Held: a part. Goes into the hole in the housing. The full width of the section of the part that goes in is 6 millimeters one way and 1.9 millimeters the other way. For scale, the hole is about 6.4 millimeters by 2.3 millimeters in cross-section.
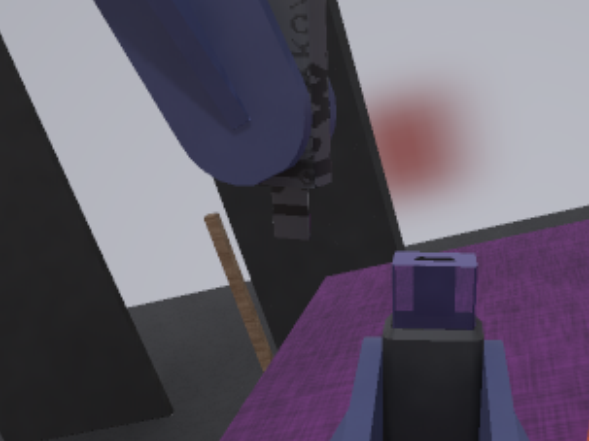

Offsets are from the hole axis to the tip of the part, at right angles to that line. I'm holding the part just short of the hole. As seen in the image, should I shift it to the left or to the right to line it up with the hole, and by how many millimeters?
To the right, 21.7 mm
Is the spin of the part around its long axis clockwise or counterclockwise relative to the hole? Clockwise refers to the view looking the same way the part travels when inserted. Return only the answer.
clockwise
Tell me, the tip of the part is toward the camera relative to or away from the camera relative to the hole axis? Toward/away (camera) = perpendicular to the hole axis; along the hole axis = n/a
away
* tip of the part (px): [294, 237]
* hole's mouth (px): [434, 258]
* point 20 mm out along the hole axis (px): [437, 118]
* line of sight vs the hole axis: 76°
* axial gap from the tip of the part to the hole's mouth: 0.6 mm
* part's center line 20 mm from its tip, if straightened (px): [286, 105]
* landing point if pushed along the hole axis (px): [294, 241]
